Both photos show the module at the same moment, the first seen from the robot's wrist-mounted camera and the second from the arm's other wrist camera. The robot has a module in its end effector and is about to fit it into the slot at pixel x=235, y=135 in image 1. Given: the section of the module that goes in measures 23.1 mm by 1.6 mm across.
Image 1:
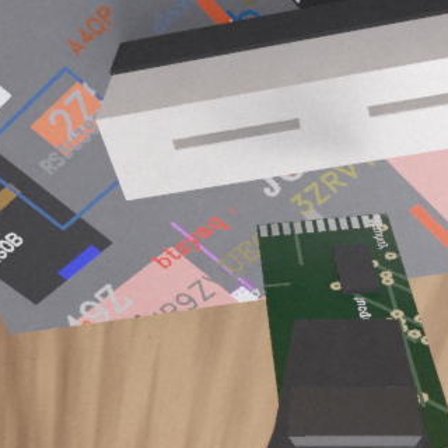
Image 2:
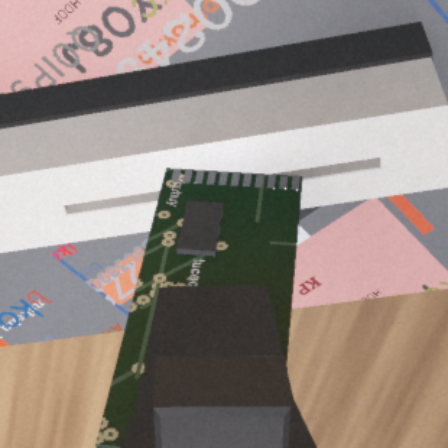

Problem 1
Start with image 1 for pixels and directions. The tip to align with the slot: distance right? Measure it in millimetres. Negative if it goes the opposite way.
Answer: -17
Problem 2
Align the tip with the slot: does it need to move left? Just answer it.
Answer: Yes
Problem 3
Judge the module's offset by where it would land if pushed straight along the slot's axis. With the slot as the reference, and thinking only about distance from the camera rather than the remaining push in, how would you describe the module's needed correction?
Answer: Closer to the camera
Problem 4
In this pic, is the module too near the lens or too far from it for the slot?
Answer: Too far
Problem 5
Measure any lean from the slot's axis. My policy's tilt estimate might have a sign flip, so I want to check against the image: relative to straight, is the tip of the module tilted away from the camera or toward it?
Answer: The tip is tilted away from the camera.
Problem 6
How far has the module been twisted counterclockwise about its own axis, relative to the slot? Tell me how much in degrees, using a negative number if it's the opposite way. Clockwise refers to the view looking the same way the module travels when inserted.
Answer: -10
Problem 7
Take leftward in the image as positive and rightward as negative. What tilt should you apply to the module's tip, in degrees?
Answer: -7°
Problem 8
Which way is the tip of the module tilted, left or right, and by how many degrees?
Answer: Left, 7 degrees
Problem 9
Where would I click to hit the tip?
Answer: x=322, y=221
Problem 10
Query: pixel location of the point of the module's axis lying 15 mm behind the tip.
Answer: x=333, y=273
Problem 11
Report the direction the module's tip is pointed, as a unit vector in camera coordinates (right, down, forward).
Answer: [-0.09, -0.61, 0.79]
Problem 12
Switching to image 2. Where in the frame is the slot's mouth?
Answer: x=315, y=172
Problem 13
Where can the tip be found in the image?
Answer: x=233, y=174
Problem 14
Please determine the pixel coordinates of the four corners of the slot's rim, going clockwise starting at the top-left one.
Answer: x=251, y=177, x=380, y=158, x=381, y=167, x=253, y=187
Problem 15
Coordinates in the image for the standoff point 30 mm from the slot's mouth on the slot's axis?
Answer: x=332, y=279
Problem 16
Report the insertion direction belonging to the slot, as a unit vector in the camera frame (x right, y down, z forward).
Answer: [0.04, -0.63, 0.77]
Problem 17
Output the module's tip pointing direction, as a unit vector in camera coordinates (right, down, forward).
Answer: [0.17, -0.65, 0.74]
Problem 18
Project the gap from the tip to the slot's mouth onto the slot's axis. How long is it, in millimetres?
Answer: 14 mm
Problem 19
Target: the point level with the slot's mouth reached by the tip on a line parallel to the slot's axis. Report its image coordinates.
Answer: x=231, y=130
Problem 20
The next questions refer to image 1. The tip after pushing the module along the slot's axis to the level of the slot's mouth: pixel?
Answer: x=322, y=178
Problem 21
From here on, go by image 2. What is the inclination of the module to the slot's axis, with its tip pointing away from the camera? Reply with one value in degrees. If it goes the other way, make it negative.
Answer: -1
